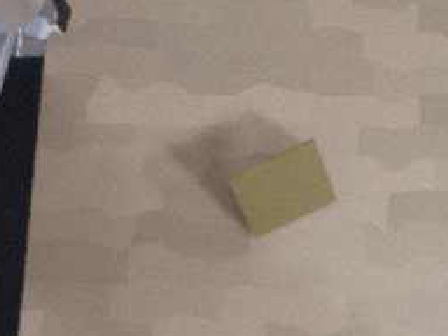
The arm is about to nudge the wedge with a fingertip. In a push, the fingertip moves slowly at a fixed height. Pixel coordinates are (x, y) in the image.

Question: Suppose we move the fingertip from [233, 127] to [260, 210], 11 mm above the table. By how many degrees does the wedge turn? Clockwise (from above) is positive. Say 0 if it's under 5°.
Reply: -52
